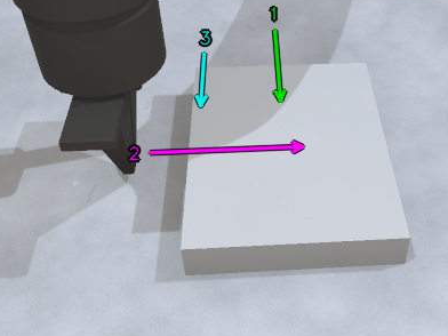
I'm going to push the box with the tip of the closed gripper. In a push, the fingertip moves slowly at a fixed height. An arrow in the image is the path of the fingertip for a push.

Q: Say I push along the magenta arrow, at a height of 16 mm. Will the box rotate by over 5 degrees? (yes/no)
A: no

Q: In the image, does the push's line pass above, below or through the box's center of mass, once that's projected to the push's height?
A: Through it

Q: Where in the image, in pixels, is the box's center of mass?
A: [288, 154]

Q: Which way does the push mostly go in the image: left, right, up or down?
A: right

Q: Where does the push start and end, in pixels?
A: From [150, 152] to [302, 146]
